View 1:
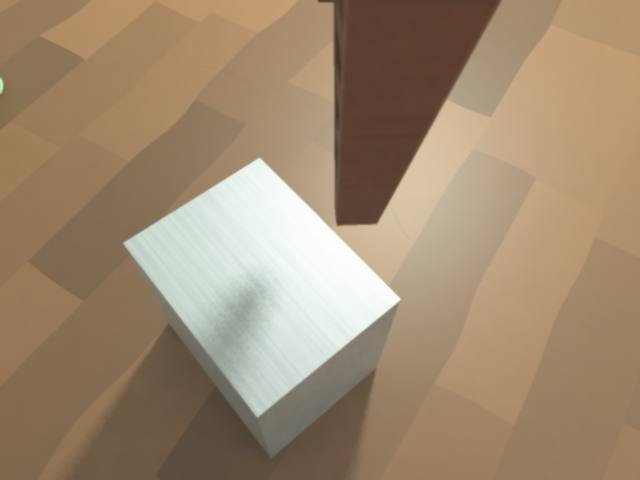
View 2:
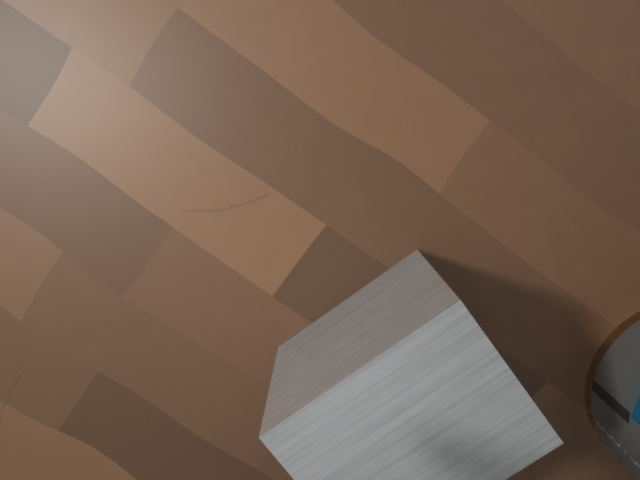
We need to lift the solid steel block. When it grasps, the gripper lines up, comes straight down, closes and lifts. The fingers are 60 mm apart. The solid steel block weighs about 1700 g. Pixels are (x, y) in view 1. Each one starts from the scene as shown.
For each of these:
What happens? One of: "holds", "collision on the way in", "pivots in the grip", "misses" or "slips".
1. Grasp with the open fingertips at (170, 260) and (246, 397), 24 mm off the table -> collision on the way in
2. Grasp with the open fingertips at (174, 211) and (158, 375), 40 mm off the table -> slips
